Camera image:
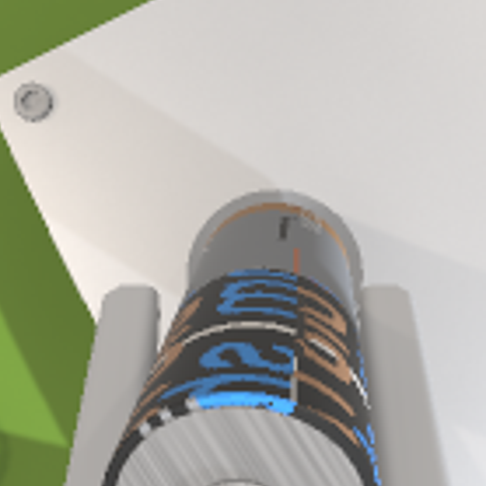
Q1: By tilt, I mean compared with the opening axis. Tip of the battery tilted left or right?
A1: Right
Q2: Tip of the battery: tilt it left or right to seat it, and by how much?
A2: Left by 2°
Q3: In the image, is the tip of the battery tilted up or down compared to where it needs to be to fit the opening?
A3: up
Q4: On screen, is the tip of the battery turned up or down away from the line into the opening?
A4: up
